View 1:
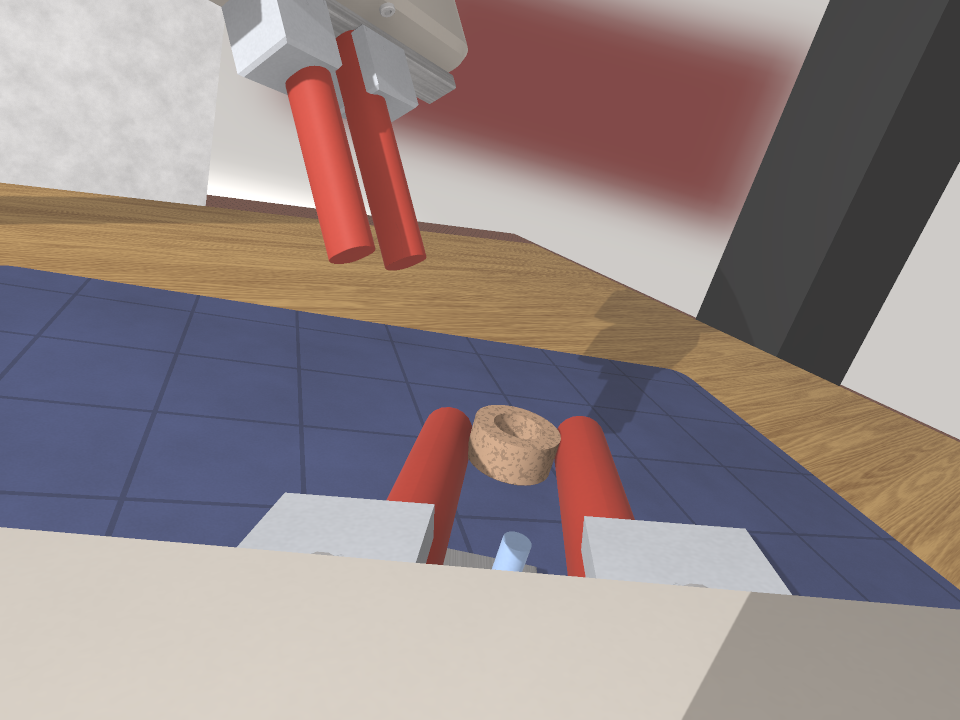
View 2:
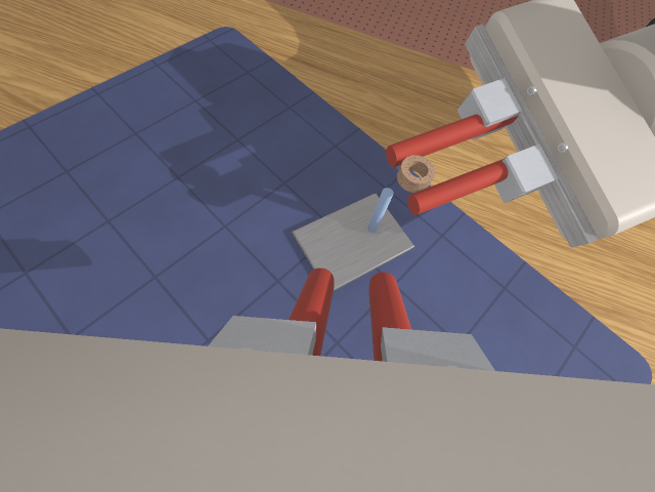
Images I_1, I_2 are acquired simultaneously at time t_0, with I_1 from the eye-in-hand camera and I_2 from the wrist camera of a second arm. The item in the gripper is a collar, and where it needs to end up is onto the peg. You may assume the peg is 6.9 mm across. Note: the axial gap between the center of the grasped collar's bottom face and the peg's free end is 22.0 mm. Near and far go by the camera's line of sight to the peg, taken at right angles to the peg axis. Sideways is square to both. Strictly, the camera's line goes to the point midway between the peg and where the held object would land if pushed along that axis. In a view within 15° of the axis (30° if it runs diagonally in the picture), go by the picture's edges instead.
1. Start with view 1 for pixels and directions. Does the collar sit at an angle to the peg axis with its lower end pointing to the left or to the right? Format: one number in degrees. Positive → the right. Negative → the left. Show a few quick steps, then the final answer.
Lower end at (507, 461)
10 mm back along its center line: (520, 419)
If it were straight, that would be at (521, 419)
The difference has a component of 1.0 px to the left
At about 4.94 px/mm, that's 1.0 / 4.94 = 0.2 mm
Its upper end leans asin(0.2 / 10) = 1° that way, so its lower end points to the right
=> 1
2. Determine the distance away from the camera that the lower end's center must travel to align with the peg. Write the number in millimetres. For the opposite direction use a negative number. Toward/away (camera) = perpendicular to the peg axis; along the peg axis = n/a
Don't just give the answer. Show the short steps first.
View 1: lower end at (507, 461), peg at (517, 541)
View 2: lower end at (413, 179), peg at (387, 192)
Let g be the gap along the axis, d the offset away from view 1's camera, and s the offset to the right in view 1
s ≈ -7.7 mm
In view 1 it looks 14.4 mm out along the axis: 0.82 g + 0.57 d + 0.02 s = 14.4
In view 2 it looks 11.5 mm out along the axis: 0.6 g - 0.5 d + 0.62 s = 11.5
Solving: g = 22.0 mm, d = -6.1 mm
=> 6.1
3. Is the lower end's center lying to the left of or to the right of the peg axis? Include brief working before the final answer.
Lower end at (507, 461), peg at (517, 541)
Gap along the axis ≈ 22.0 mm
Pushed straight on, it lands at (479, 544)
Its miss has a component of 34.3 px to the left
Scale that way ≈ 4.47 px/mm
Offset = 34.3 / 4.47 = 7.7 mm
=> left
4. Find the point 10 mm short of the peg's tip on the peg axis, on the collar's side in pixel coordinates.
(530, 505)
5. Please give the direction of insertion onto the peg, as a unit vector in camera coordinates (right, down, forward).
[-0.26, 0.89, 0.37]
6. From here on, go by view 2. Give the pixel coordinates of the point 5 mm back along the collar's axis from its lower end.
(416, 173)
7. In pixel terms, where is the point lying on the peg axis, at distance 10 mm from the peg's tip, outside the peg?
(392, 182)
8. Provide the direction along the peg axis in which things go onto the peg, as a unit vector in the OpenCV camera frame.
[-0.09, 0.43, 0.90]
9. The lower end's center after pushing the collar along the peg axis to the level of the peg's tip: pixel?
(401, 201)
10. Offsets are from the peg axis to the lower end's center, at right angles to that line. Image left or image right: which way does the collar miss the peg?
Image right
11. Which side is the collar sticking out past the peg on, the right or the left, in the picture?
right
